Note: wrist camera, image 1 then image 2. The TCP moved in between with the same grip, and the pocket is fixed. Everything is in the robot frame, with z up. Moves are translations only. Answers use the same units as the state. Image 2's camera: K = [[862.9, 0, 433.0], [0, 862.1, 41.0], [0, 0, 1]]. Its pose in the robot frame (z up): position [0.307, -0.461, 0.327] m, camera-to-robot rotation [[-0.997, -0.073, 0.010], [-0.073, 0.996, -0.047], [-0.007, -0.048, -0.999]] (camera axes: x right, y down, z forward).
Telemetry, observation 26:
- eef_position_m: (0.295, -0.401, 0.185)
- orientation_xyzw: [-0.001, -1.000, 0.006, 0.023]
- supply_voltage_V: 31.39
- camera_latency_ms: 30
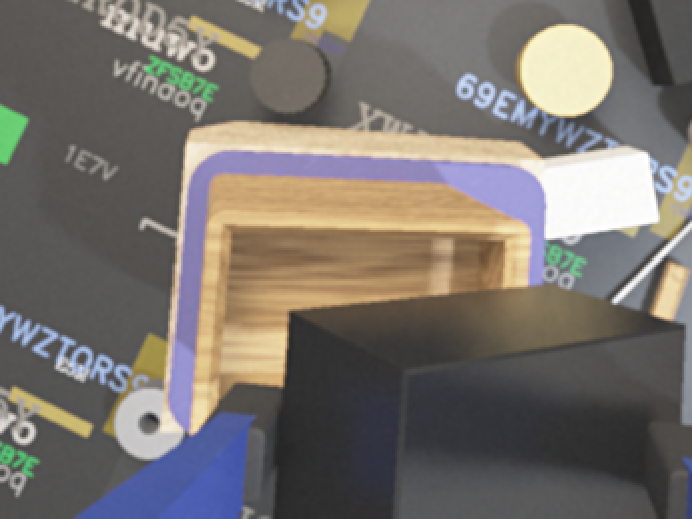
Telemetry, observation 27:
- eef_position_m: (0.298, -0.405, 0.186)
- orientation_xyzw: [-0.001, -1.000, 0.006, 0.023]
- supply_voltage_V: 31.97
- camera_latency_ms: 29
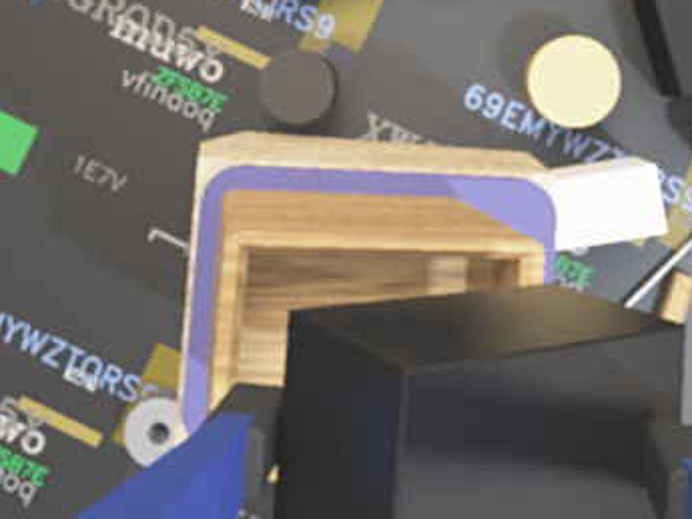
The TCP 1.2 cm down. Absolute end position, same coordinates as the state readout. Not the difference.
(0.298, -0.405, 0.174)
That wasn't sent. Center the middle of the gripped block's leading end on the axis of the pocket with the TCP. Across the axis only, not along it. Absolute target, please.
(0.300, -0.405, 0.186)
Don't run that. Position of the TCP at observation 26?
(0.295, -0.401, 0.185)
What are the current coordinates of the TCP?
(0.298, -0.405, 0.186)
